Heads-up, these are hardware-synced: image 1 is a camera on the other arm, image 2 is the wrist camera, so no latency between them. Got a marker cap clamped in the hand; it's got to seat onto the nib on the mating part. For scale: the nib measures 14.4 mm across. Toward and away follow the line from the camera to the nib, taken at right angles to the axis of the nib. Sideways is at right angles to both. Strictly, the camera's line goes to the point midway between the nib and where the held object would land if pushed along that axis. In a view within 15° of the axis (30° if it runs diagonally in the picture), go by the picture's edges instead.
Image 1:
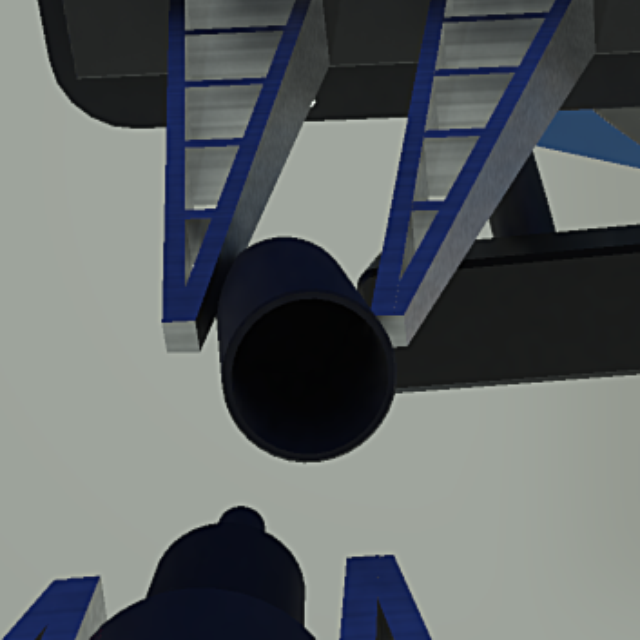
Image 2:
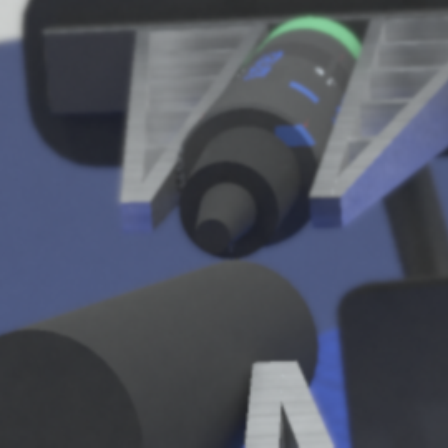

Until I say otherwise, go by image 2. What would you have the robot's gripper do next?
Swing the marker cap's tail end 13 deg right and 6 deg farther from the camera, pivoting on its leading end. Shift the marker cap 8 mm left and 3 mm closer to the camera. Then guide it straight on.
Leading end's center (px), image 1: (310, 376)
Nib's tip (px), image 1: (241, 527)
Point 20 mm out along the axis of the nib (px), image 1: (260, 430)
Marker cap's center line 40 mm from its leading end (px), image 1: (287, 314)
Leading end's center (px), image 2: (239, 343)
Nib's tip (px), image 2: (212, 236)
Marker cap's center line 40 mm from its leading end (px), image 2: (82, 424)
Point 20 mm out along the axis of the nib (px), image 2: (177, 292)
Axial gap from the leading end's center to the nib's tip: 18 mm
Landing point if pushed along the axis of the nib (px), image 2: (264, 287)
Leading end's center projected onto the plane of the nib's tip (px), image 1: (298, 458)
